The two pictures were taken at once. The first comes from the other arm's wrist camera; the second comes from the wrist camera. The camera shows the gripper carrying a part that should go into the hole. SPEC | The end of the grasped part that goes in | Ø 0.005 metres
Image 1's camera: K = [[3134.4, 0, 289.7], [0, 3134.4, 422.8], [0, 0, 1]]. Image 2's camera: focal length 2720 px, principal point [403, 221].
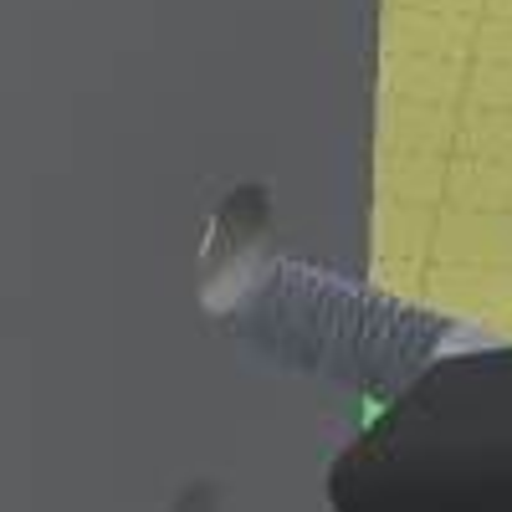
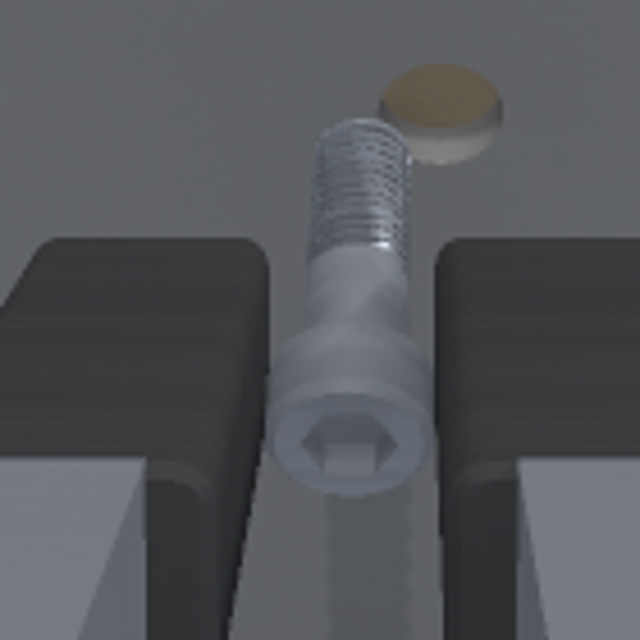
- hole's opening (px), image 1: [234, 249]
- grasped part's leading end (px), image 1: [267, 300]
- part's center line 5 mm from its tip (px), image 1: [359, 338]
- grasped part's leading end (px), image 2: [362, 152]
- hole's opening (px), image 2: [440, 114]
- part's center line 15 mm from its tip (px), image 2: [353, 360]
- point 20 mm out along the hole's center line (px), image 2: [445, 375]
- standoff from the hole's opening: 4.3 mm
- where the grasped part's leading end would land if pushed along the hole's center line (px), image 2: [363, 101]
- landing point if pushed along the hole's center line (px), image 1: [188, 273]

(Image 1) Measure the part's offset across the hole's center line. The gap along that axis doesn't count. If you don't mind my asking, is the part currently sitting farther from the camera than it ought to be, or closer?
closer

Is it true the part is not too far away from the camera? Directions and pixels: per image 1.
Yes

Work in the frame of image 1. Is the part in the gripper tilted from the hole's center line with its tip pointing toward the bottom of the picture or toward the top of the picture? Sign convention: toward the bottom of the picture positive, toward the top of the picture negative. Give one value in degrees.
-2

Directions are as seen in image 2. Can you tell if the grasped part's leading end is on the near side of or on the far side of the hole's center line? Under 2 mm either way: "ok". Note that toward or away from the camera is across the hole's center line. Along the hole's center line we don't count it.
ok

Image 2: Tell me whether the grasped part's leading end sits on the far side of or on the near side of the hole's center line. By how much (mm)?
0.8 mm to the near side

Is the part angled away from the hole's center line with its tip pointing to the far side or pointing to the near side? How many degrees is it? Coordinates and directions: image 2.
2° to the near side

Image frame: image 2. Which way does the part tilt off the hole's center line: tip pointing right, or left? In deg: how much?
1° right
